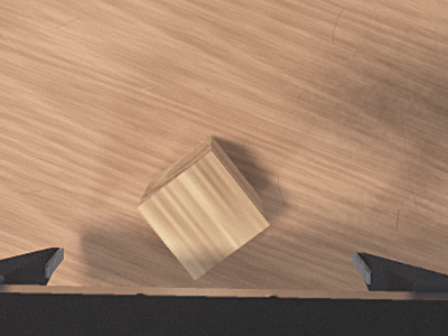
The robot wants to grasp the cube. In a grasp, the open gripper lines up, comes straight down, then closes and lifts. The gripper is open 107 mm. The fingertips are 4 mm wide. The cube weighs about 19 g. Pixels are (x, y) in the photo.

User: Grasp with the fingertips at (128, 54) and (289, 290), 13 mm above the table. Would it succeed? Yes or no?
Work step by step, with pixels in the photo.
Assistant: Way in: clear.
The fingers overlap it by 19 mm from their tips.
Width at the pads: 31 mm
Once gripped, the pads press on it about 5° from head-on.
Weight: about 19 g
Center of mass: (203, 201), 7 mm horizontally from the middle of where it's gripped
The pads can hold that.
Answer: Yes
